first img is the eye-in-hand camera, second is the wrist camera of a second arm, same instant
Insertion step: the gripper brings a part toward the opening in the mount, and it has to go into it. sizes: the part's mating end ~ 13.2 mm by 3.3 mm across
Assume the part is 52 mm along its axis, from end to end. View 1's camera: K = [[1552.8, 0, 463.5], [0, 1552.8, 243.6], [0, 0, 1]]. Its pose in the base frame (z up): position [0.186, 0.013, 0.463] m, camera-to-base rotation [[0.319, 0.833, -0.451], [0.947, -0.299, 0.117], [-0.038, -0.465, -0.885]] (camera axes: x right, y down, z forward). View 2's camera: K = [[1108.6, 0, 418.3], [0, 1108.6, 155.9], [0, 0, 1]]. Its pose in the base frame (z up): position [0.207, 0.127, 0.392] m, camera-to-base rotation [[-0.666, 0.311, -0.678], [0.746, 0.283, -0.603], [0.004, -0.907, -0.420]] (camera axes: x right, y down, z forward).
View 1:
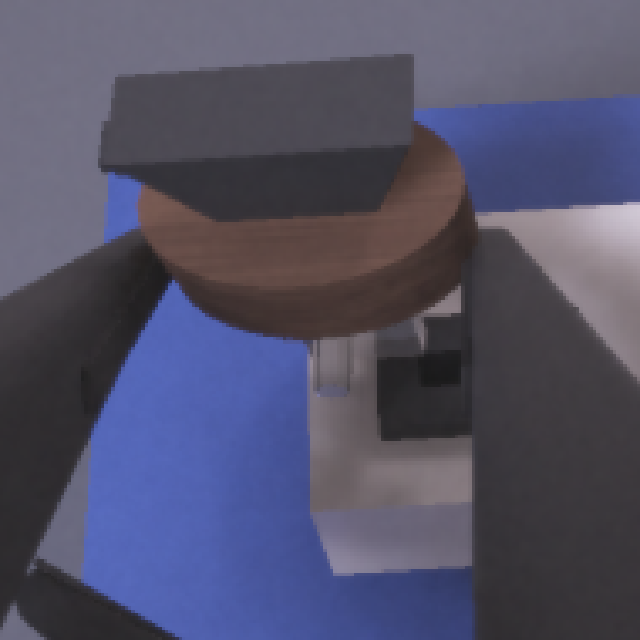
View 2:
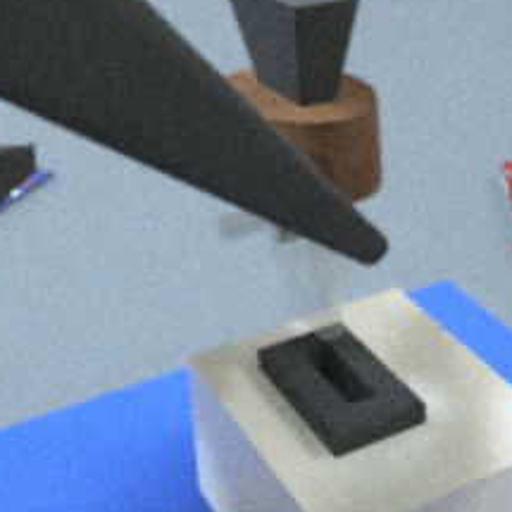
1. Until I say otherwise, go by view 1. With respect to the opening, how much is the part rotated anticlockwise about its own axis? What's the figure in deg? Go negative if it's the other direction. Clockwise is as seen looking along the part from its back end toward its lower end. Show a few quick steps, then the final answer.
Across its lower end, its midline runs from (317, 349) to (423, 343)
Matched to the opening, that would run from (317, 351) to (423, 341)
So it's rolled about 3° clockwise
Final answer: -3

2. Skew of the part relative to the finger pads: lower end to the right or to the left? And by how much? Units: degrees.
right, 8 deg

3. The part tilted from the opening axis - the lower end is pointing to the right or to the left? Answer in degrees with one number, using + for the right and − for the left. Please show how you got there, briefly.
Lower end at (370, 346)
50 mm back along its center line: (264, 120)
If it were straight, that would be at (318, 116)
The difference has a component of 54.4 px to the left
At about 11.33 px/mm, that's 54.4 / 11.33 = 4.8 mm
Its back end leans asin(4.8 / 50) = 6° that way, so its lower end points to the right
Final answer: 6

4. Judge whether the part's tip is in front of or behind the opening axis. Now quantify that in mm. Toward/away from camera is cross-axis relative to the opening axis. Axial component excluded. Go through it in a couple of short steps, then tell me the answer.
View 1: lower end at (370, 346), opening at (480, 366)
View 2: lower end at (315, 321), opening at (338, 373)
Let g be the gap along the axis, d the offset away from view 1's camera, and s the offset to the right in view 1
s ≈ -12.3 mm
In view 1 it looks 3.2 mm out along the axis: 0.39 g + 0.92 d + 0.08 s = 3.2
In view 2 it looks 8.0 mm out along the axis: 0.81 g + 0.32 d - 0.49 s = 8.0
Solving: g = 0.8 mm, d = 4.2 mm
Final answer: behind, 4.2 mm
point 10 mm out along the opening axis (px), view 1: (477, 330)
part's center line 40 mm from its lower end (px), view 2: (293, 68)
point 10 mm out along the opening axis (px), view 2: (336, 314)
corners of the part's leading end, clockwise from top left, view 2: (290, 307), (308, 302), (342, 335), (323, 341)
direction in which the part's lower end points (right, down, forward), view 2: [0.05, 0.94, 0.34]
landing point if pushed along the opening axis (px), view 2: (316, 325)
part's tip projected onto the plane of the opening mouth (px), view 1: (371, 349)

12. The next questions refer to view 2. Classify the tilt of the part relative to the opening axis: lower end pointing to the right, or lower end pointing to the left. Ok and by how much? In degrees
right, 2 deg

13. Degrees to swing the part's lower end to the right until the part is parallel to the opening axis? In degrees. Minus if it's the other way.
-2

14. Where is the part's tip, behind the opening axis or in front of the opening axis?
behind
